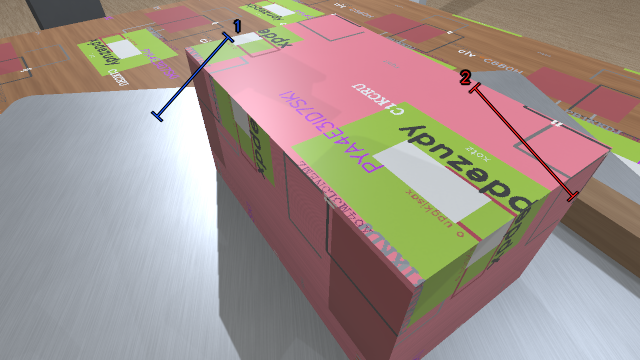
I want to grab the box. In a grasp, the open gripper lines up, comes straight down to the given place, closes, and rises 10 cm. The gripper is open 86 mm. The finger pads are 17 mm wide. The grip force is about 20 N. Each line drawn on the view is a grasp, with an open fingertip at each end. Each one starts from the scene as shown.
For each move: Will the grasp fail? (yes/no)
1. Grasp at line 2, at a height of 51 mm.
yes
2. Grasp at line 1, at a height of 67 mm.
yes
